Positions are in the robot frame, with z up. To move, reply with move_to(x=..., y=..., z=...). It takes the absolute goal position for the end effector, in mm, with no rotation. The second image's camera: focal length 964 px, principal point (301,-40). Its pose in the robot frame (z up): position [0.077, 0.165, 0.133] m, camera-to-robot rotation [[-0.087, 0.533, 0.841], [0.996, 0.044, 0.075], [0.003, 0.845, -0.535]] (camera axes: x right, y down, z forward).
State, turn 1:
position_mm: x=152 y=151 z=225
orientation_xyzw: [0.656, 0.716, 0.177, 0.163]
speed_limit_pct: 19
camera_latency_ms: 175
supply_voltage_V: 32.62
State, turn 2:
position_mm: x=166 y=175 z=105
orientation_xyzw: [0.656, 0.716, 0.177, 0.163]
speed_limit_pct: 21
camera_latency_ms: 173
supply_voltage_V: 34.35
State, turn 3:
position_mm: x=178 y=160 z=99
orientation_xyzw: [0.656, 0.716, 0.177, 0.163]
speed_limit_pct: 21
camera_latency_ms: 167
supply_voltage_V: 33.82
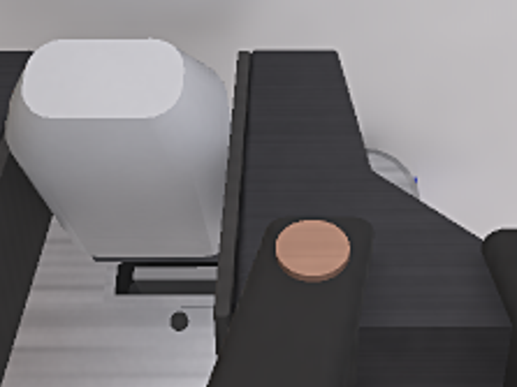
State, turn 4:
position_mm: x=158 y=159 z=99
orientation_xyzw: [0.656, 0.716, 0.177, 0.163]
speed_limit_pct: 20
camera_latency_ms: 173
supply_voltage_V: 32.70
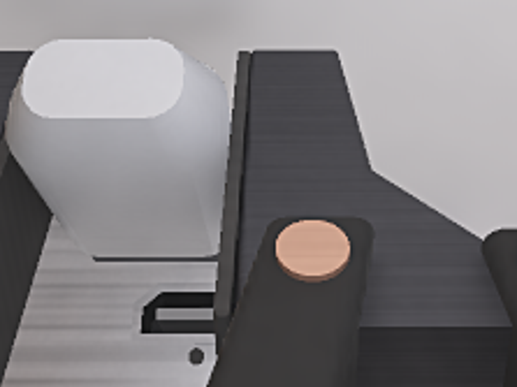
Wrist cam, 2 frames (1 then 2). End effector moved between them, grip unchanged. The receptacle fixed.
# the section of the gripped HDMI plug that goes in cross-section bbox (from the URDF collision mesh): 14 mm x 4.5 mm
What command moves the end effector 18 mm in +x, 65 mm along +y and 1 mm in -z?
move_to(x=176, y=224, z=98)
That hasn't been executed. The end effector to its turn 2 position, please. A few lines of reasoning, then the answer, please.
Now at x=158 y=159 z=99
Move by x=8 y=16 z=6
x: 158 + 8 = 166
y: 159 + 16 = 175
z: 99 + 6 = 105
Final answer: move_to(x=166, y=175, z=105)
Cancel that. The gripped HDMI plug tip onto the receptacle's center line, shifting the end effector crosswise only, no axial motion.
move_to(x=158, y=159, z=99)
